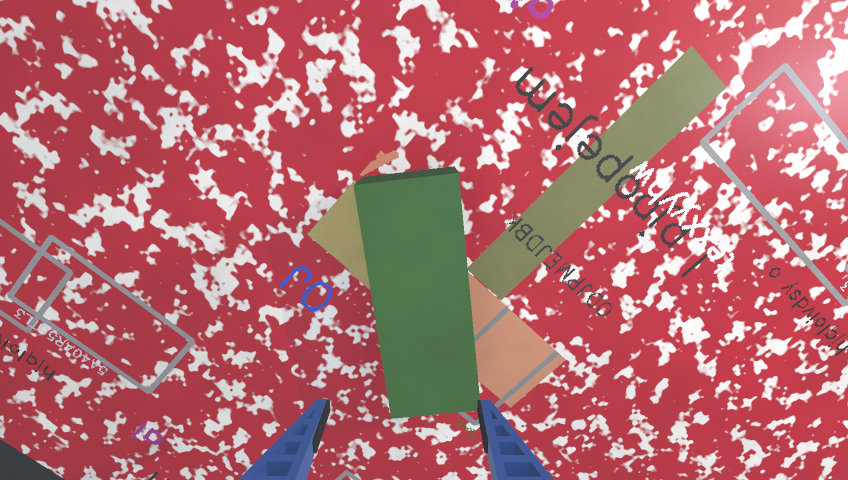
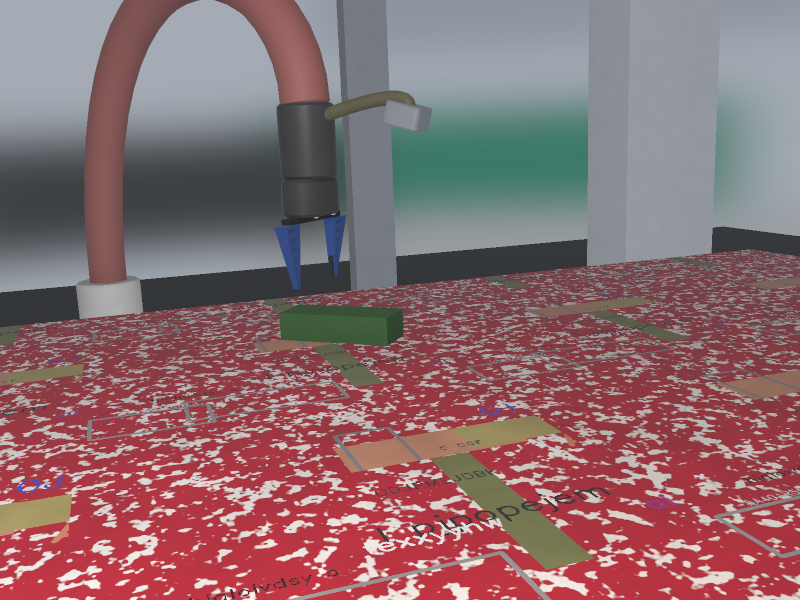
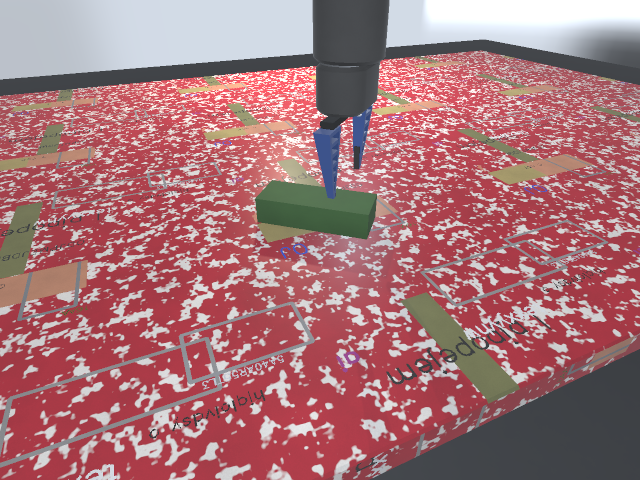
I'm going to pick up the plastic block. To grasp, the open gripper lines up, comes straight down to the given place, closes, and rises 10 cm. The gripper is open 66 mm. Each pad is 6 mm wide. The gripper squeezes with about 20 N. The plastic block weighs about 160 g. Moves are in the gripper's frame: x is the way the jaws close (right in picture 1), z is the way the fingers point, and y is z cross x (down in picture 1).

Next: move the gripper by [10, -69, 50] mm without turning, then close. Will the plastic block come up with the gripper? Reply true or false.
true
